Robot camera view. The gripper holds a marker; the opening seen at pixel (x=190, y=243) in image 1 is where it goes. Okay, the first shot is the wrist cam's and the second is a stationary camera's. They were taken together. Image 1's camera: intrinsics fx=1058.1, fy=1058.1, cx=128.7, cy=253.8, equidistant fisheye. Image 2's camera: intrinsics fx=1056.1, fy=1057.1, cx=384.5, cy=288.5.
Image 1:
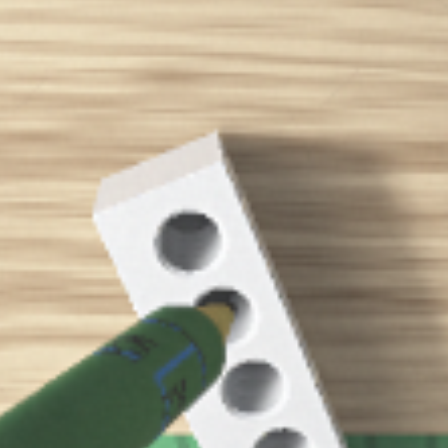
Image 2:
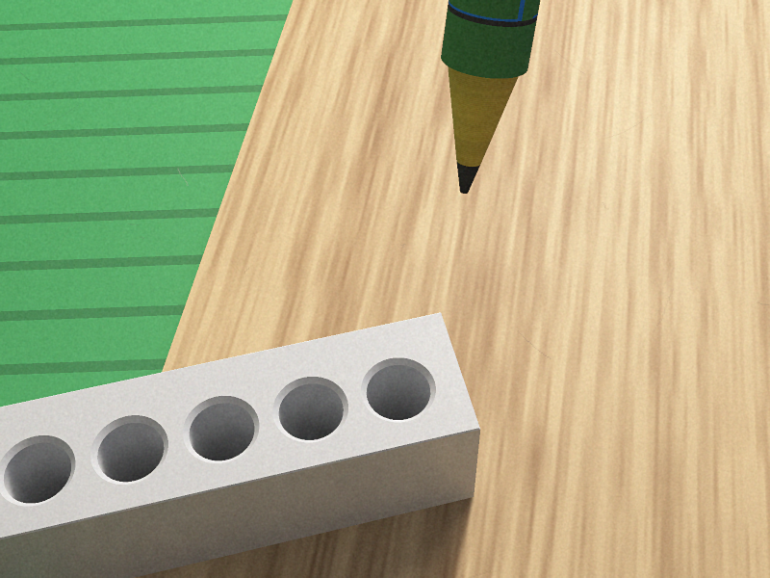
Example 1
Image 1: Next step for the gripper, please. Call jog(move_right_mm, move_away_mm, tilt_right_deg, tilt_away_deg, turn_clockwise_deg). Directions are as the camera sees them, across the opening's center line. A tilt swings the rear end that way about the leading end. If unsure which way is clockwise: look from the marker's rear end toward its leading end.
jog(-8.0, 14.3, 22, 6, 0)

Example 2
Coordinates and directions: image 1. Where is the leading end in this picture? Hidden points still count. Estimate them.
[233, 307]

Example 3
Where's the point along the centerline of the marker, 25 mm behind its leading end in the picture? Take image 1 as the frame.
[183, 347]

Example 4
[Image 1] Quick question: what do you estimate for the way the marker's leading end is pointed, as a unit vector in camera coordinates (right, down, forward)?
[0.42, -0.23, 0.88]

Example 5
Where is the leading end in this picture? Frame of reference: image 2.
[464, 191]

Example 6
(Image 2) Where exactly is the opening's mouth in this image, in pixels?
[398, 389]

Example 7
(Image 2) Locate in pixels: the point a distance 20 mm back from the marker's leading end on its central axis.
[479, 95]

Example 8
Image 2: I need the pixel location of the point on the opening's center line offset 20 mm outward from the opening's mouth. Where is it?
[397, 347]

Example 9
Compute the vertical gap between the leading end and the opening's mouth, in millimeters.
88

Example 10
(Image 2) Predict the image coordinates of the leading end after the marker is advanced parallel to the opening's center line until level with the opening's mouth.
[451, 417]

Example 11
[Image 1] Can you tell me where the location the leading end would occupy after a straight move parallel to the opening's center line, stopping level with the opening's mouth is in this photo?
[215, 189]

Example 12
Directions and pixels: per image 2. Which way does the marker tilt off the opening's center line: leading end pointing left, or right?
Left
